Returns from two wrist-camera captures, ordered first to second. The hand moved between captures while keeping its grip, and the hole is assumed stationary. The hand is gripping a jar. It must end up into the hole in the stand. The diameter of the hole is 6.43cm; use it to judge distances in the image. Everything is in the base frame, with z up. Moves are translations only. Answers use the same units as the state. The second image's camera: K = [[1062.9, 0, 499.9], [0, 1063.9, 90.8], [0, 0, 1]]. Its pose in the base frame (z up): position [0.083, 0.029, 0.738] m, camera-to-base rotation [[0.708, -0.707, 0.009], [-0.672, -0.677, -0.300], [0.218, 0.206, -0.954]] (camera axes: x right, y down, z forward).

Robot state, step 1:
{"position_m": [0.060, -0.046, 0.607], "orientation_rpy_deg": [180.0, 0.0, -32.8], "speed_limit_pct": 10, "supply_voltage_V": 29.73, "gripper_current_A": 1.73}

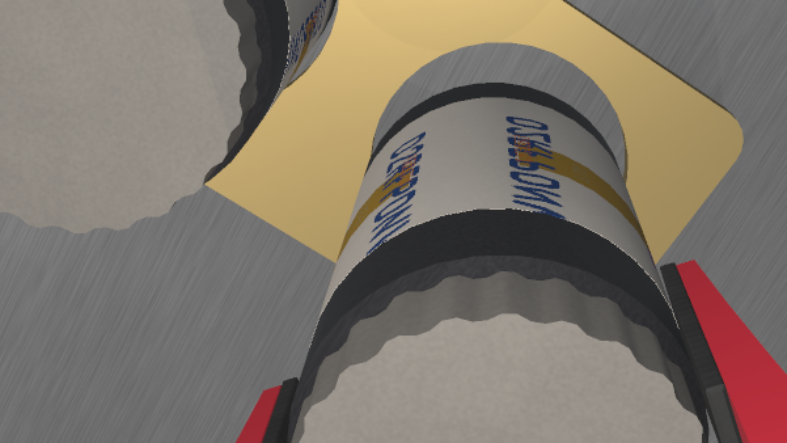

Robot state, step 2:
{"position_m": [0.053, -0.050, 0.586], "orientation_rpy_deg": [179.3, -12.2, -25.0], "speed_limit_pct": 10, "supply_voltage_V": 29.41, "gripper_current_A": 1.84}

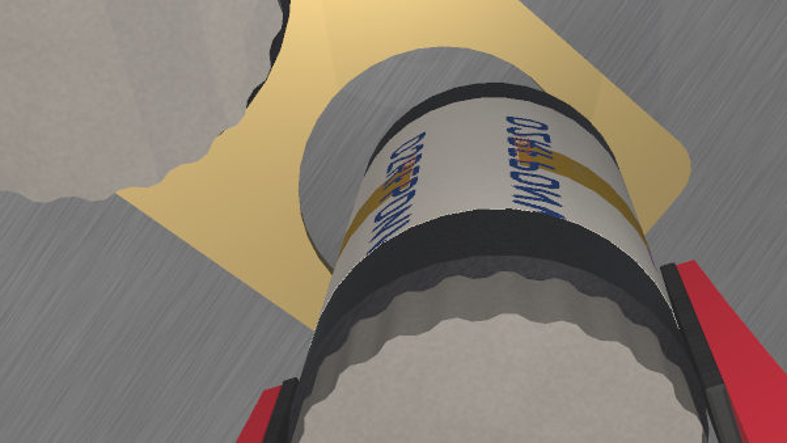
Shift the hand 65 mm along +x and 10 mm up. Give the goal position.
[0.118, -0.050, 0.596]
